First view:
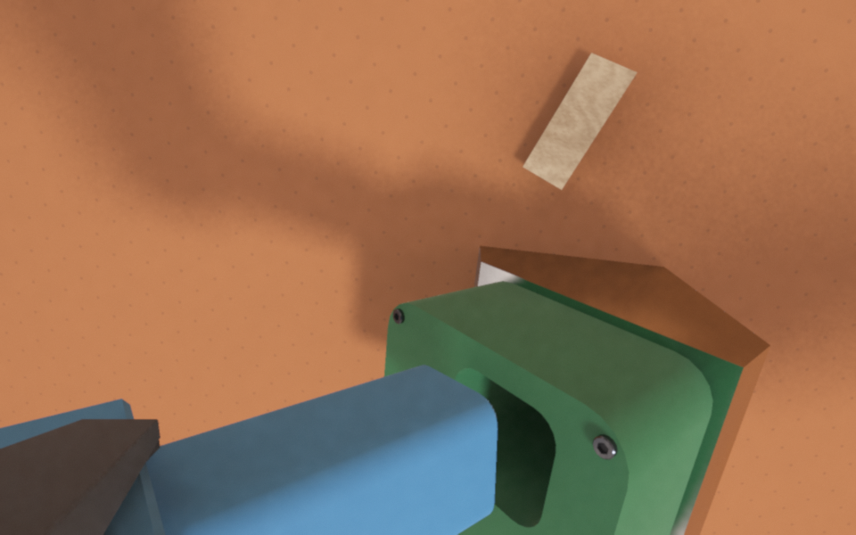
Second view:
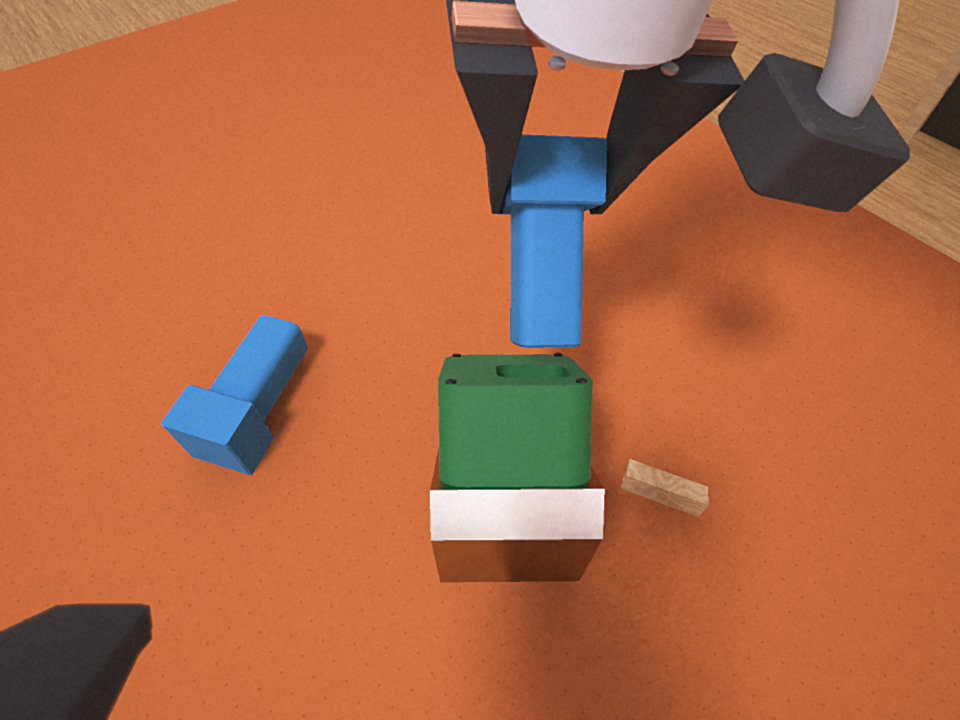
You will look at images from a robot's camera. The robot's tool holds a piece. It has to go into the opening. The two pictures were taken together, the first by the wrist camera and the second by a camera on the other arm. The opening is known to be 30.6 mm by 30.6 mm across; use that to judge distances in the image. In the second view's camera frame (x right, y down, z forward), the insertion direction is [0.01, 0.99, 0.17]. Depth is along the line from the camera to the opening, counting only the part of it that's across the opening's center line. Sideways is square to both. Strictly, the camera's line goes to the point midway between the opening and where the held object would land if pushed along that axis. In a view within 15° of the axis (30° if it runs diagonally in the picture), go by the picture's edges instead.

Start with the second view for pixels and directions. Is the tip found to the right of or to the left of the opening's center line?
right

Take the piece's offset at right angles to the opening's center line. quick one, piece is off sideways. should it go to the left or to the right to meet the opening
to the left

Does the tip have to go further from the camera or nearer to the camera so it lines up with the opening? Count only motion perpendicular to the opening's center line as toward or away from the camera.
nearer

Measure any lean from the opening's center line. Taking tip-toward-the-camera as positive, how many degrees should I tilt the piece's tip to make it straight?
-2 degrees

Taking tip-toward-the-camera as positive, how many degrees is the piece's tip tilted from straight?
2 degrees

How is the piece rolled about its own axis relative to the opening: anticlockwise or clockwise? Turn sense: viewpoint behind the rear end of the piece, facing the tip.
anticlockwise

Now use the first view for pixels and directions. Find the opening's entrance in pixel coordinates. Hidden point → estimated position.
[494, 444]

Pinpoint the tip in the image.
[454, 434]

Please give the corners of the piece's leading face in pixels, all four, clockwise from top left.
[421, 363], [497, 404], [493, 515], [421, 457]

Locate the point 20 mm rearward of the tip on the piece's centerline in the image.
[377, 468]

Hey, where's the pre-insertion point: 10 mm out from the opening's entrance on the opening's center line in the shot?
[463, 461]

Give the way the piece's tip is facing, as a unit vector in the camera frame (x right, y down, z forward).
[0.79, -0.12, 0.60]

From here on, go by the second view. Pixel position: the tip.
[544, 344]

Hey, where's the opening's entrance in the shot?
[531, 370]

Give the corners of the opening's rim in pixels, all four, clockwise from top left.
[494, 364], [562, 364], [573, 377], [497, 378]

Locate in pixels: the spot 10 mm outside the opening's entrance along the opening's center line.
[531, 347]

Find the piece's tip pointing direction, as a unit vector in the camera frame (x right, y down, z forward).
[0.00, 0.99, 0.13]

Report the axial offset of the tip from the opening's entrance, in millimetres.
10.9 mm

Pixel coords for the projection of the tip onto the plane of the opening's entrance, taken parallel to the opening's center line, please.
[544, 369]

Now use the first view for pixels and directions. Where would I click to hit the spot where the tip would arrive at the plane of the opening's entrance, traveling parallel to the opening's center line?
[488, 417]

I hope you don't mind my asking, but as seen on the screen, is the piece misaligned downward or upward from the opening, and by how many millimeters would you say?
Upward, 5.9 mm
